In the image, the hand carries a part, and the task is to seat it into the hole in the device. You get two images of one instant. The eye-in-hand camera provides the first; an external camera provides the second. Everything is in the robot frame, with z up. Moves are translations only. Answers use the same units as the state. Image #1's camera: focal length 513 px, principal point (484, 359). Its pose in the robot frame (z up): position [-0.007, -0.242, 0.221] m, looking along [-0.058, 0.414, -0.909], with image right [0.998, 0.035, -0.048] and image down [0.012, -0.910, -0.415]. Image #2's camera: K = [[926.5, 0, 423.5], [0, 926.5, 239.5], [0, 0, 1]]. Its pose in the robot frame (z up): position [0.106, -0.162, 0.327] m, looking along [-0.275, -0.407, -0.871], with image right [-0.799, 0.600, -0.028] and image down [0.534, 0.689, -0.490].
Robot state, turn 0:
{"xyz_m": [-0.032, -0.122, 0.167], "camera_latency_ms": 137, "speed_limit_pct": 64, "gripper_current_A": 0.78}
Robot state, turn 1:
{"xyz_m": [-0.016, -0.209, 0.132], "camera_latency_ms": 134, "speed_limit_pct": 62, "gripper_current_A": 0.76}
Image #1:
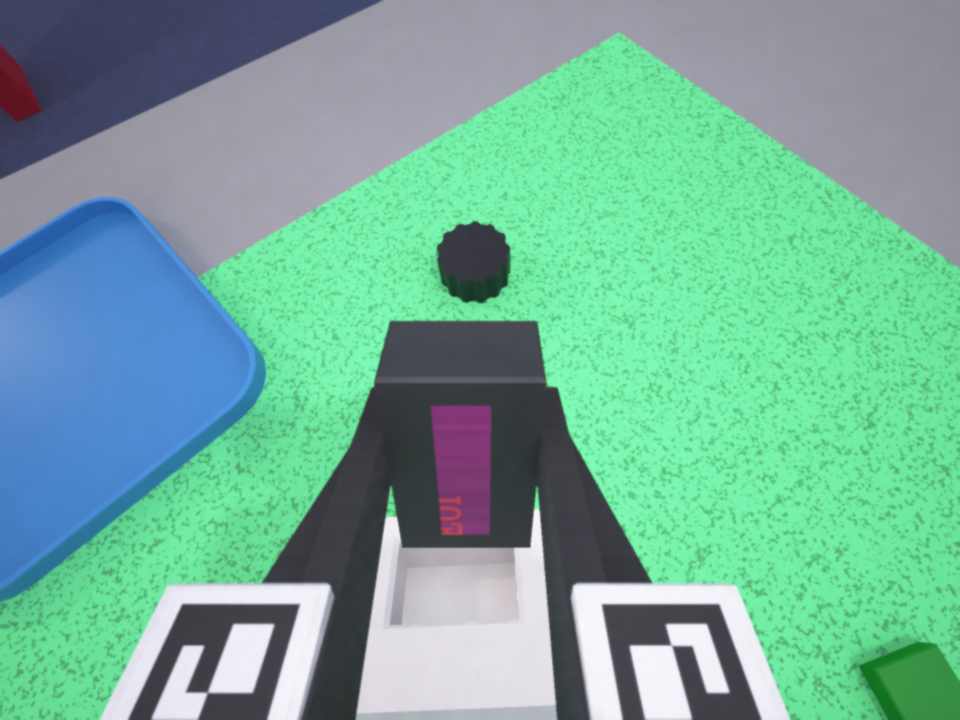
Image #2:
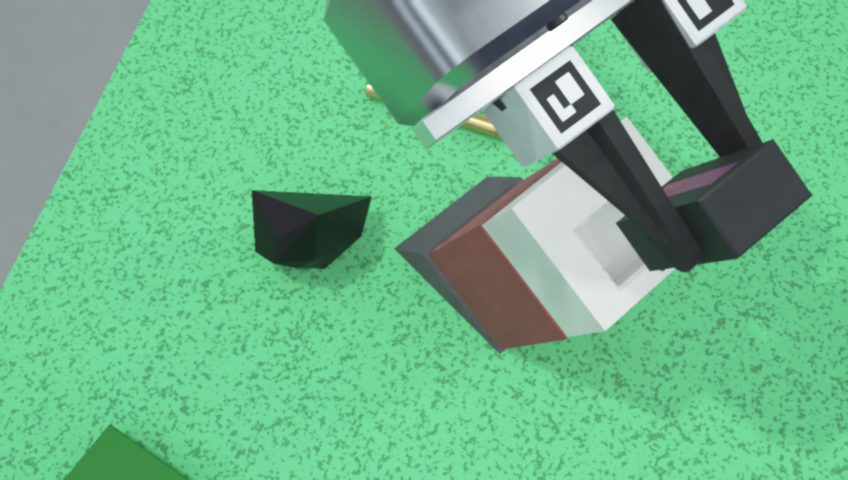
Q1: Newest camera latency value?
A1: 134 ms
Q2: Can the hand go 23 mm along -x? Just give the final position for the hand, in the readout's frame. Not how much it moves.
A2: [-0.039, -0.209, 0.132]
